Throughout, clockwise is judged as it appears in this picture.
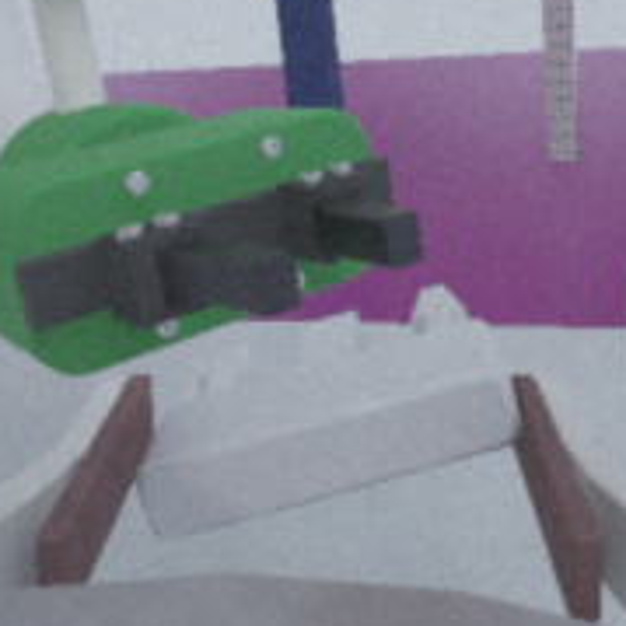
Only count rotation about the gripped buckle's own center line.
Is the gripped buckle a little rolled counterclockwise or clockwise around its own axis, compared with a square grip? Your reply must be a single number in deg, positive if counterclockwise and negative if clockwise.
+16.5
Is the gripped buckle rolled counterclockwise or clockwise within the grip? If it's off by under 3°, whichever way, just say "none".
counterclockwise
